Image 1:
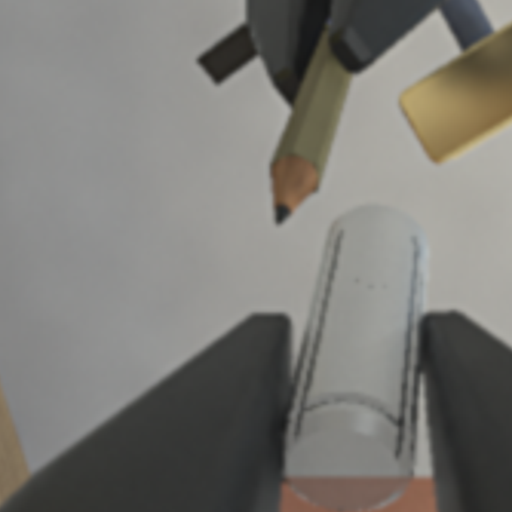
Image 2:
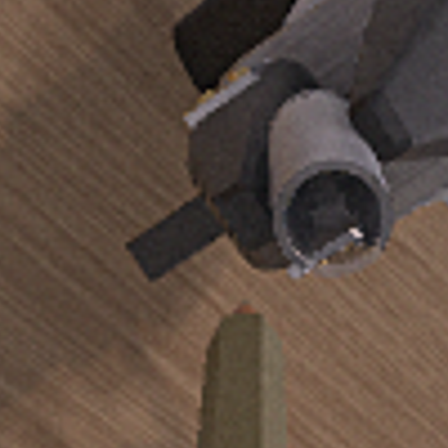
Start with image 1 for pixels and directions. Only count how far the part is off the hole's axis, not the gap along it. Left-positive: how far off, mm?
16 mm
